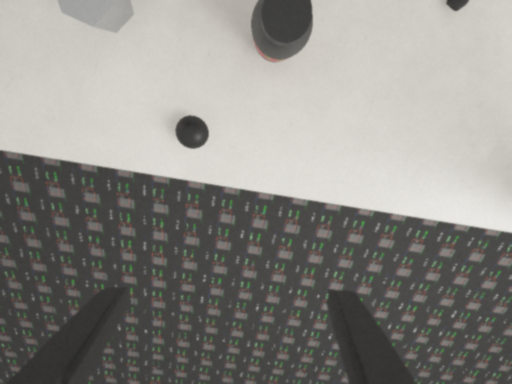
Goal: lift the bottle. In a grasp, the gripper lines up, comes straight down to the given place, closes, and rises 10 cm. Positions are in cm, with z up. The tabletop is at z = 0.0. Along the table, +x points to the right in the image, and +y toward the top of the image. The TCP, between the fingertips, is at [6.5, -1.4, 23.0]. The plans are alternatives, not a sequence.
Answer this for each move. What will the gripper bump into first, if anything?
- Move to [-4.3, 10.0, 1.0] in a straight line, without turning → The hexagonal solid steel block
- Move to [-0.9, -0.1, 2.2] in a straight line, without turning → Nothing
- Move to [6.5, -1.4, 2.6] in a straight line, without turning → The bottle
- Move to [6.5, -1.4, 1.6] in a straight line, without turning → The bottle
